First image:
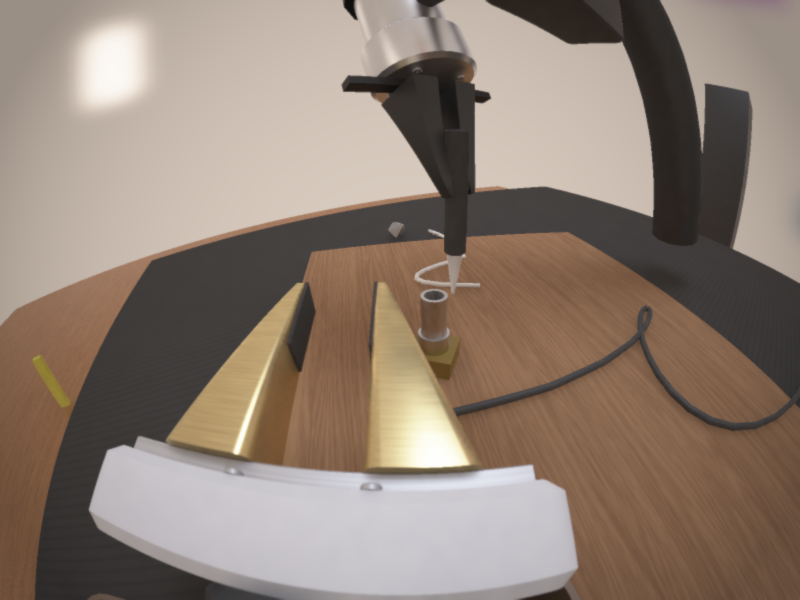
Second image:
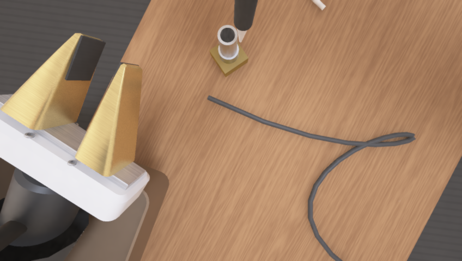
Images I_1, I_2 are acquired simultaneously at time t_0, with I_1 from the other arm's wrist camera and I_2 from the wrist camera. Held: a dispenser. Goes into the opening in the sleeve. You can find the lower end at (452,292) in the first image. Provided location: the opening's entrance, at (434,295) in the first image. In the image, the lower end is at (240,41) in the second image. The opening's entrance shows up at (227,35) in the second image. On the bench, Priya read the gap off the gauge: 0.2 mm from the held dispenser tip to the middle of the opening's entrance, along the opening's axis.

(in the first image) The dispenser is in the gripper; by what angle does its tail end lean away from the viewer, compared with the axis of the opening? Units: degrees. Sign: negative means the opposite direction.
+1
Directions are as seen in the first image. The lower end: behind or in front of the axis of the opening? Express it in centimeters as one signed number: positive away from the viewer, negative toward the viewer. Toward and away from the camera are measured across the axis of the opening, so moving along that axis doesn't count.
+0.36
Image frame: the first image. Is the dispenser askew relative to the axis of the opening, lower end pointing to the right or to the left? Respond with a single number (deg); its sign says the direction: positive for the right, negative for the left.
-1
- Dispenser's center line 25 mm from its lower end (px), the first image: (454,257)
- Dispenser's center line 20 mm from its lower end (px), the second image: (242,28)
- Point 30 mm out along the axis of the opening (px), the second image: (226,13)
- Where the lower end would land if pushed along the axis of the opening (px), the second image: (240,41)
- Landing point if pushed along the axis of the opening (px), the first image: (452,293)
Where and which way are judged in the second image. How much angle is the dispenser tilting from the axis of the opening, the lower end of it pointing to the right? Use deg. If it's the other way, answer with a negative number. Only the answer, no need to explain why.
-1
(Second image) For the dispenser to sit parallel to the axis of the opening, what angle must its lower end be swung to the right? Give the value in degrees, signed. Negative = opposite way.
+1
